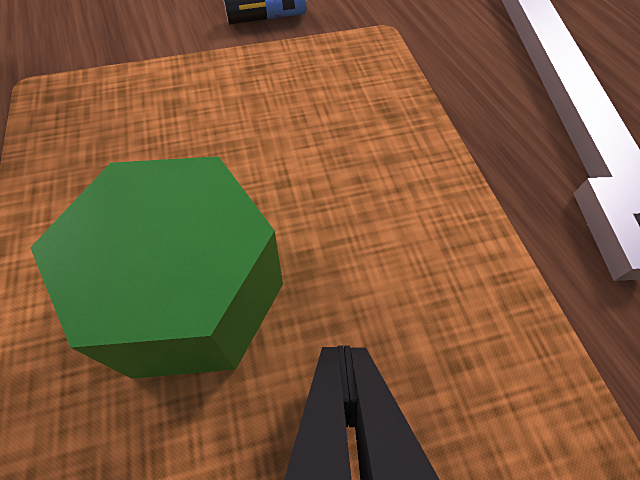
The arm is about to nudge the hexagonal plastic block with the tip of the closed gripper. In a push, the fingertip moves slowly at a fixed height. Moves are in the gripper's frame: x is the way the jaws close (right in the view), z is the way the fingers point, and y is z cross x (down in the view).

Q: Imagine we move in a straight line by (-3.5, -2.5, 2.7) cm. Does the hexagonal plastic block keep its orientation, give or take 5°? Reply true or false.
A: false
